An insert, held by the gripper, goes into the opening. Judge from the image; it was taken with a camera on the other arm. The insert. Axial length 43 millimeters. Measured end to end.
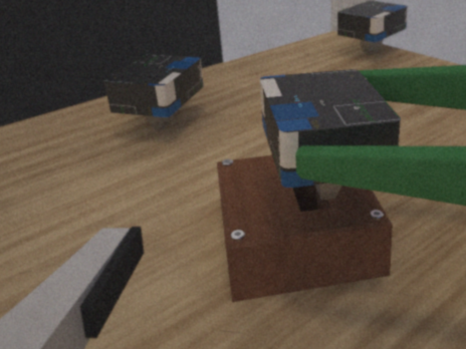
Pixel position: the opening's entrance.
(309, 191)

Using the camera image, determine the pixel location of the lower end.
(324, 189)

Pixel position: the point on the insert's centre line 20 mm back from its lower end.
(324, 148)

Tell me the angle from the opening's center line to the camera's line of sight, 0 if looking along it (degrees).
57.3

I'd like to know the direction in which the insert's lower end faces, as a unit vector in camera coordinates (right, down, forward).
[0.01, 0.90, 0.44]

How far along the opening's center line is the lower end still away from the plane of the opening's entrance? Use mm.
12 mm

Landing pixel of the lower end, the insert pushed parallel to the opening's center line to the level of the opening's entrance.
(324, 212)

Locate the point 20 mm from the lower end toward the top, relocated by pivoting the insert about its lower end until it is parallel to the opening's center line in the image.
(323, 149)

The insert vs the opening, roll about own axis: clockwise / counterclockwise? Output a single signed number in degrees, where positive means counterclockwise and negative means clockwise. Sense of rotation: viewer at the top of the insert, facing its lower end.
0.4

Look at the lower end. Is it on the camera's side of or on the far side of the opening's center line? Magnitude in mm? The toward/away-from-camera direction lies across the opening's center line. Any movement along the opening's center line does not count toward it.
17 mm to the camera's side

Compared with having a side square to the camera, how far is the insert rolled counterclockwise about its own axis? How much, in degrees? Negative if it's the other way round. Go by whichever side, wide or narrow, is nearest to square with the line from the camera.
13.5

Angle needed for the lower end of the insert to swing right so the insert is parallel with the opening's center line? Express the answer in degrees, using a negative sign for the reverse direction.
0.9

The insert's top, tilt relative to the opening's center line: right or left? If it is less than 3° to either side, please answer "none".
none

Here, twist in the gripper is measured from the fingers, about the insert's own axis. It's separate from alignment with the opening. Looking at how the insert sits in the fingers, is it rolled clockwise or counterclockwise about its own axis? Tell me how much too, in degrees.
23.8° counterclockwise
